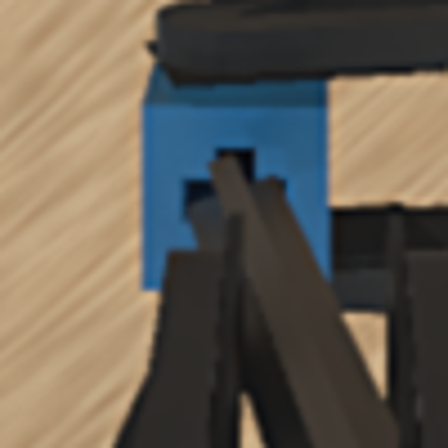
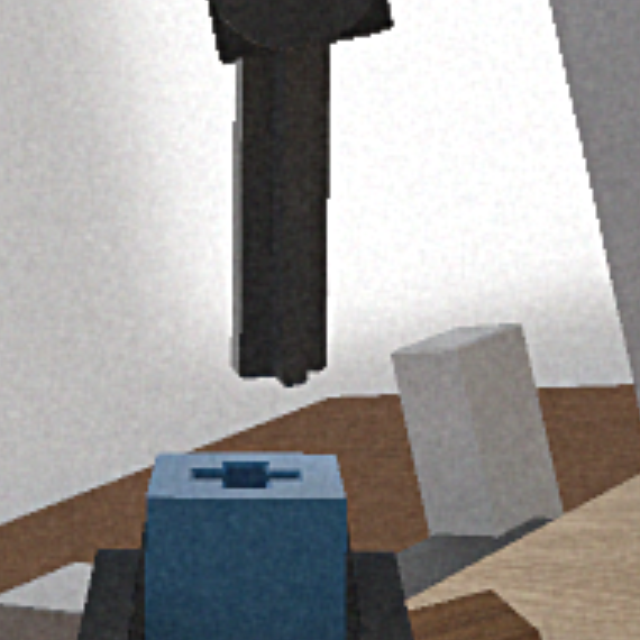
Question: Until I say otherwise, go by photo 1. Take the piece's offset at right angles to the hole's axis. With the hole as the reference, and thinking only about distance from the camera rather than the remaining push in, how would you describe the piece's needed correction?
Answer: Further from the camera

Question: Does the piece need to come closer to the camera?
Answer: No.

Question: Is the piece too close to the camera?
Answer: Yes.

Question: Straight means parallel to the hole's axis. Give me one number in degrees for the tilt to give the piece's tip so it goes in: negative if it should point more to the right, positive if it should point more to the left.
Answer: -9°

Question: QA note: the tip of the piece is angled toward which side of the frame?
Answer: Left

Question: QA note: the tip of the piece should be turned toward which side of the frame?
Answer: Right

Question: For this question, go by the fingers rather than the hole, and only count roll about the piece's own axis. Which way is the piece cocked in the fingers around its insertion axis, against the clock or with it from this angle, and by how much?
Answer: Against the clock, 18°

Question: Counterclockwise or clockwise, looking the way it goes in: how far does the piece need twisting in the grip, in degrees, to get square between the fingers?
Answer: clockwise, 18 degrees

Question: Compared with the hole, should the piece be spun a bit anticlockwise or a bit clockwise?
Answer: clockwise

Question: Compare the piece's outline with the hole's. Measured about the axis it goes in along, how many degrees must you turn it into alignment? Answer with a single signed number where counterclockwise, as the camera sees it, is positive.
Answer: -18 degrees

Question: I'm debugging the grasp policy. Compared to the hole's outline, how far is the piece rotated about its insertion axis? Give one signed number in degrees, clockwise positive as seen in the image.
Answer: -18°
